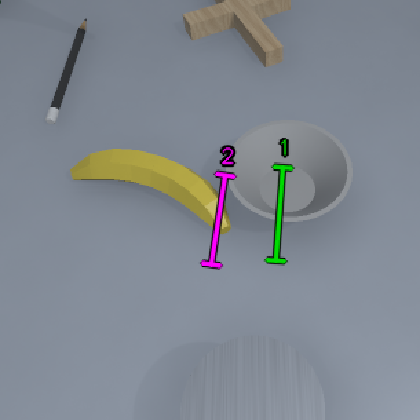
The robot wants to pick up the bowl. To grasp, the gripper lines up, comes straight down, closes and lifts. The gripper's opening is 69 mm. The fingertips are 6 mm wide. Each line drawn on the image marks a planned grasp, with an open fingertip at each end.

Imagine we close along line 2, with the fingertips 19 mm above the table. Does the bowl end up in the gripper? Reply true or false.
false
